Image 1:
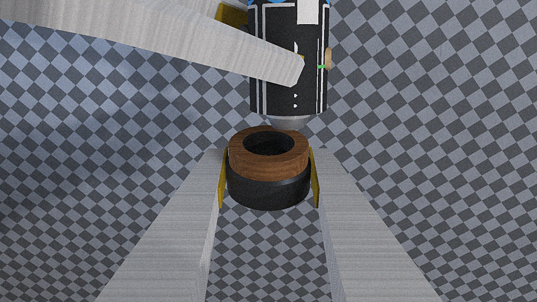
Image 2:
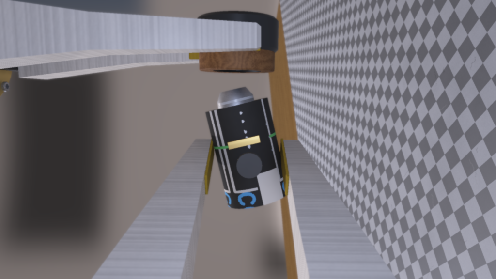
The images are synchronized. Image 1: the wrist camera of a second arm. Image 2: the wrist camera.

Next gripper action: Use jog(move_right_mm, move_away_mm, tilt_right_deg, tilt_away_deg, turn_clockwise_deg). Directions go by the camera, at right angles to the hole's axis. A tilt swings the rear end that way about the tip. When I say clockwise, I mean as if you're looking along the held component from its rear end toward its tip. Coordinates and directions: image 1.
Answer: jog(-8.4, 1.9, 1, -14, 0)
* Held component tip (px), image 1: [288, 126]
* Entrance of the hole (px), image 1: [268, 142]
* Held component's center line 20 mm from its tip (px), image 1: [288, 79]
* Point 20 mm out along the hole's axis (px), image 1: [268, 100]
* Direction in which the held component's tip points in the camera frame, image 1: [0.01, 0.96, 0.27]
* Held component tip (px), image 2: [232, 89]
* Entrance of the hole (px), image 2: [236, 71]
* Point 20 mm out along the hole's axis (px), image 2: [236, 113]
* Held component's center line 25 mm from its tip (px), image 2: [244, 138]
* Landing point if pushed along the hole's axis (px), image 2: [232, 72]
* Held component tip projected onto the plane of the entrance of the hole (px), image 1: [287, 144]
